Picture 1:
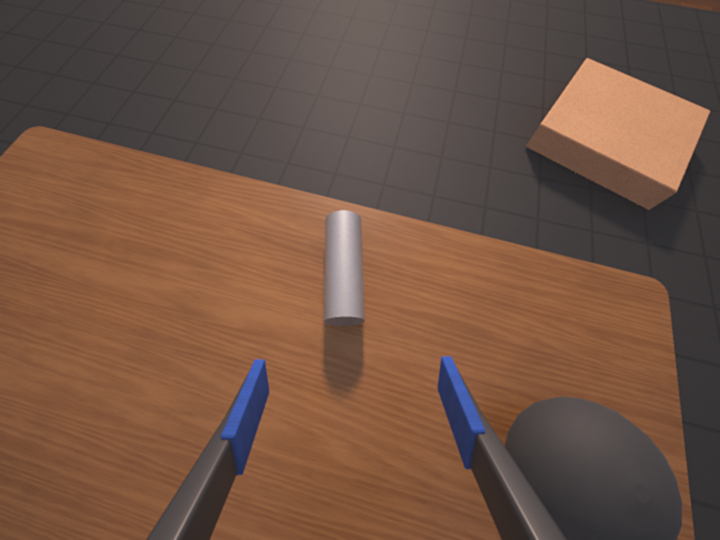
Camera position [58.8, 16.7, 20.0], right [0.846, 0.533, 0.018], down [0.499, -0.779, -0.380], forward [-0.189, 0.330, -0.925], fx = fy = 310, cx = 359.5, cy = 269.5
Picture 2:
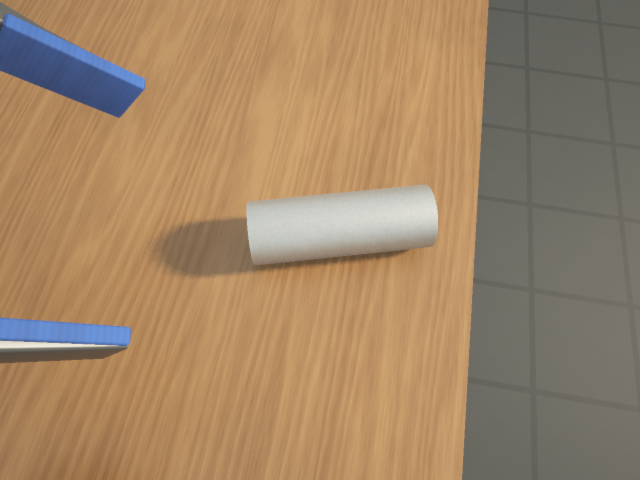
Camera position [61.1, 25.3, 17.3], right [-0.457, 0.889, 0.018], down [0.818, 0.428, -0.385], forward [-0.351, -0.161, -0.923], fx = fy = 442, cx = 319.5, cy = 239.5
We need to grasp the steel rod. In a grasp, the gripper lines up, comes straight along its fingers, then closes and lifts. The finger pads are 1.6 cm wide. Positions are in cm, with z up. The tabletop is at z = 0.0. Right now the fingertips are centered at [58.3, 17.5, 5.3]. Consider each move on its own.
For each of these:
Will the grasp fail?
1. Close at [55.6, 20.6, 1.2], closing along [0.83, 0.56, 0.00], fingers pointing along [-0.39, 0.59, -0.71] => No
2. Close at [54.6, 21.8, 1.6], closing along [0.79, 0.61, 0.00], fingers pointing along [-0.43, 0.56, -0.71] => No
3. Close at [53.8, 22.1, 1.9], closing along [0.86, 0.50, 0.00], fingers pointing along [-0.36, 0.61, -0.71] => No
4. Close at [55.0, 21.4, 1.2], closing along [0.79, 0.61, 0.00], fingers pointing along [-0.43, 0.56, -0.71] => No
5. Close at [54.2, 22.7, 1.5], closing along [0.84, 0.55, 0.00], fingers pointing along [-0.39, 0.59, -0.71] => No
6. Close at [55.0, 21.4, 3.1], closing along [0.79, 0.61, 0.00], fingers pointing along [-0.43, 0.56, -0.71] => Yes
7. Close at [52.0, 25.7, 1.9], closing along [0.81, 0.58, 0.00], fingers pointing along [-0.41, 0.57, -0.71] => No
